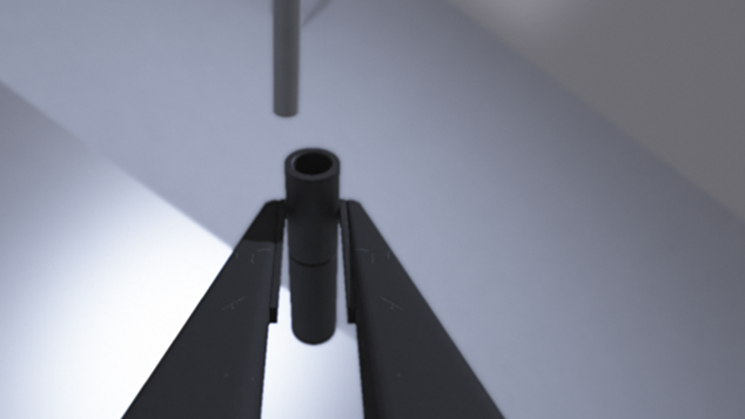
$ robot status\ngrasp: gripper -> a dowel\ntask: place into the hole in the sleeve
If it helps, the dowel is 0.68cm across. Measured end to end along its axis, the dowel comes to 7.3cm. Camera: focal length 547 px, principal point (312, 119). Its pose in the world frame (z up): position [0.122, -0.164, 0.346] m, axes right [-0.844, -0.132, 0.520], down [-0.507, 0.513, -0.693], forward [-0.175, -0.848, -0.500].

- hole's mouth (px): (312, 162)
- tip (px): (286, 112)
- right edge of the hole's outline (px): (331, 162)
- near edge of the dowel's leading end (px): (286, 118)
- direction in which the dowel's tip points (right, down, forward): [-0.04, 0.86, 0.51]
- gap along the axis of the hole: 0.5 mm
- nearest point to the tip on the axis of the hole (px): (312, 161)
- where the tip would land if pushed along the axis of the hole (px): (286, 113)
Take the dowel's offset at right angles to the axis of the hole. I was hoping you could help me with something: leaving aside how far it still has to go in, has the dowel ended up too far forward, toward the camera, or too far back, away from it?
back
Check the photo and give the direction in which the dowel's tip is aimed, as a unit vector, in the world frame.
[-0.49, 0.02, -0.87]
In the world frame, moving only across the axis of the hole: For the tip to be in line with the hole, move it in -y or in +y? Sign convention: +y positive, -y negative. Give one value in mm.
20.1
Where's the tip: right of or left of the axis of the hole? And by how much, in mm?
left, 5.7 mm
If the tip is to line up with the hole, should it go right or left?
right
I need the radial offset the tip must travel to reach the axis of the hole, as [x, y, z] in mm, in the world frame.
[-7.7, 20.1, 5.0]
